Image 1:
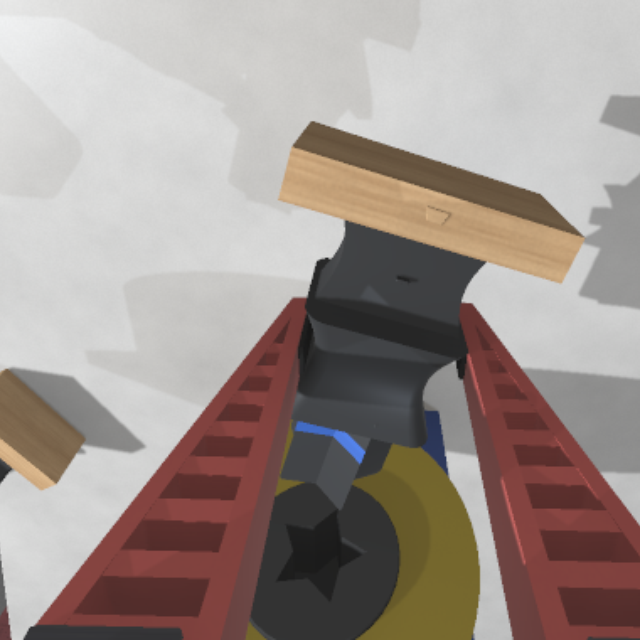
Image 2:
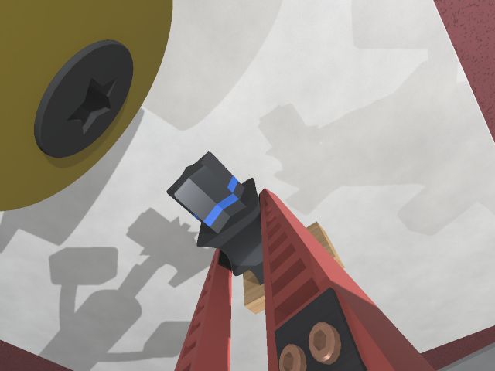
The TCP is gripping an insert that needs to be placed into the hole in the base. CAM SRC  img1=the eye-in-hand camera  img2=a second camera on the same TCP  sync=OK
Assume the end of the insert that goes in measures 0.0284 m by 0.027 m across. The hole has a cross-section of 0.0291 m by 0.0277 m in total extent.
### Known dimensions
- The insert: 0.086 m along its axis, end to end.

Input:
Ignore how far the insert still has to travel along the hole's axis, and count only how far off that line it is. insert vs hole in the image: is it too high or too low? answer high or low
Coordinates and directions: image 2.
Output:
low

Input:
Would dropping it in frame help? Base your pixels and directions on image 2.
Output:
No

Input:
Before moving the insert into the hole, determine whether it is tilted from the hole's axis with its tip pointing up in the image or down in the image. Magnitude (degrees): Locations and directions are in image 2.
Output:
12 deg up

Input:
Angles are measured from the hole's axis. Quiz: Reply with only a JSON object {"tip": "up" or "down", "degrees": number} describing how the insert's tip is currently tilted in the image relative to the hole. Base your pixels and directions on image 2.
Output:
{"tip": "up", "degrees": 12}

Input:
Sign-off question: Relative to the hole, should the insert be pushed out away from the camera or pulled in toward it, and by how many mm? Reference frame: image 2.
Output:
Out away from the camera, 1.4 mm

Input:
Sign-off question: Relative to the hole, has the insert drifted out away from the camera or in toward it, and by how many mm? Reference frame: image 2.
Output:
In toward the camera, 1.4 mm

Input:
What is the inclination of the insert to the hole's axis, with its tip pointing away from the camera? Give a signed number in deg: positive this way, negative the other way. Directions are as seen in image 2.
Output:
-10

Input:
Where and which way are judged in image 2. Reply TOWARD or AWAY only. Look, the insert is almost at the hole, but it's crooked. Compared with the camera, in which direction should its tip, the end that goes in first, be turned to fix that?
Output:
AWAY

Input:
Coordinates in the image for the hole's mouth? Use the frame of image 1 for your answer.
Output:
(319, 551)

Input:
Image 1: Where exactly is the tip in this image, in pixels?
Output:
(327, 462)

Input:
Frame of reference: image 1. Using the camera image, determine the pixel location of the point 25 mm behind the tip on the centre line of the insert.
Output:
(353, 392)

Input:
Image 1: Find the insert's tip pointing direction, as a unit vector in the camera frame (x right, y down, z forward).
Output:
[-0.31, 0.88, 0.36]

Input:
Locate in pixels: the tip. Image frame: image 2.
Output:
(187, 173)

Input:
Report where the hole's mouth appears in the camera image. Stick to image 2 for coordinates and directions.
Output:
(95, 104)

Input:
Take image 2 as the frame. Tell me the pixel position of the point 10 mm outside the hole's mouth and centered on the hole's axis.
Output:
(118, 119)

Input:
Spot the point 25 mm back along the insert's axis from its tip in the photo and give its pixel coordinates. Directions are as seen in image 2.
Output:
(224, 208)

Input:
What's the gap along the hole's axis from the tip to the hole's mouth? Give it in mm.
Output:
45.5 mm

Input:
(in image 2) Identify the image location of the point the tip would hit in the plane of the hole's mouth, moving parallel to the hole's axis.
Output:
(87, 112)

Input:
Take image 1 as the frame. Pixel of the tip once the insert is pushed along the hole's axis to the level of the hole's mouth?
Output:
(328, 562)
